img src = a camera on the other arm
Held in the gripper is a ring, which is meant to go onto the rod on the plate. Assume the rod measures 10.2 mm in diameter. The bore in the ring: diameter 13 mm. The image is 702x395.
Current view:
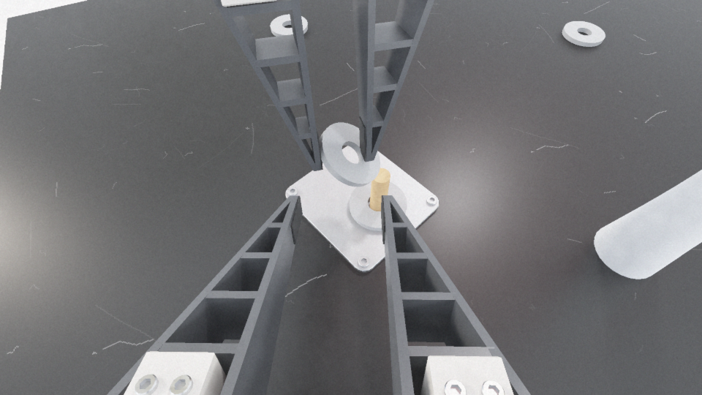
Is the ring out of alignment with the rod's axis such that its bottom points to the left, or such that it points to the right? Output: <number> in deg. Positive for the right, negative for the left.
-34

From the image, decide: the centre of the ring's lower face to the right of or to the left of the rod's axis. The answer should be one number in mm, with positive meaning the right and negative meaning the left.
-18.0

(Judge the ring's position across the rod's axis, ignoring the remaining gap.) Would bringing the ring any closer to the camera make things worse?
No

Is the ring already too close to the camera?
No

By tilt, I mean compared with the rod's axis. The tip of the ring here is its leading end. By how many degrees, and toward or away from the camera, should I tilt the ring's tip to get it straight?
3 degrees, toward the camera.

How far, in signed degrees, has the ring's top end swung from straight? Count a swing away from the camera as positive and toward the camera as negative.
-3°
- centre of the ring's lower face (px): [348, 156]
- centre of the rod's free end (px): [381, 175]
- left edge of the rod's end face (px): [371, 174]
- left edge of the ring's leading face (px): [318, 143]
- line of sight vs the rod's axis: 37°
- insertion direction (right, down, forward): [0.01, 0.55, 0.84]
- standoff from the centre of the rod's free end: 12.5 mm
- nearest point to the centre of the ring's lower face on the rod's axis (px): [382, 160]
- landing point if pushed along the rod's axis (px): [348, 170]
